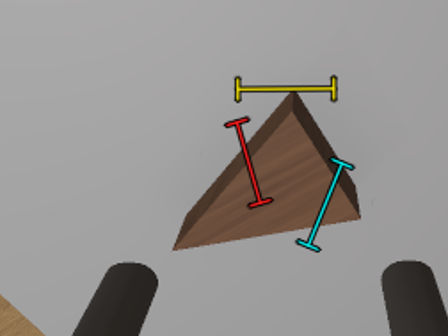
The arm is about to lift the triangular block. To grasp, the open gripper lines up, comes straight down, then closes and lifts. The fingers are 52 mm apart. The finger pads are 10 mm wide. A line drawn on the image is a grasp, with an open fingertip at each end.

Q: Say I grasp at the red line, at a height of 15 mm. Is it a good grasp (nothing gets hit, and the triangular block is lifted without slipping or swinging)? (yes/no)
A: no
